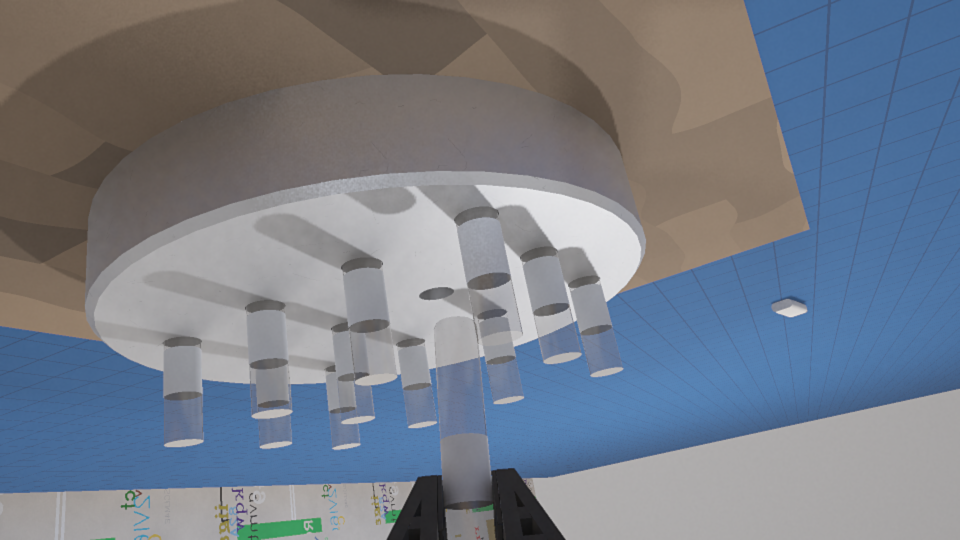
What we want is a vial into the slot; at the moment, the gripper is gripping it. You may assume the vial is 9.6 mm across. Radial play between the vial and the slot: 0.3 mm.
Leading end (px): (455, 324)
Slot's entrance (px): (436, 293)
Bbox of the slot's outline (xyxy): [418, 286, 454, 300]
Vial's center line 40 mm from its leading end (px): (469, 513)
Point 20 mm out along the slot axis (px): (447, 361)
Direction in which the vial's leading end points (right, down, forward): [-0.09, -0.88, 0.47]
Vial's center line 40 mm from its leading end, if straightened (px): (487, 513)
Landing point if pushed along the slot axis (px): (440, 239)
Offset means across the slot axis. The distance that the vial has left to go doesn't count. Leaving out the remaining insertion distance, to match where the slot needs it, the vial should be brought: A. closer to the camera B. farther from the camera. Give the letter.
B
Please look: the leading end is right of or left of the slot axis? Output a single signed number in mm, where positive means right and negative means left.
3.3
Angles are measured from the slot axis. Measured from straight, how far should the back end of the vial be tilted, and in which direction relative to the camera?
7°, away from the camera
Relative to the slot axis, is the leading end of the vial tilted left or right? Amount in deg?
Right, 5°
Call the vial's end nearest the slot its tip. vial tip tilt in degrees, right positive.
5
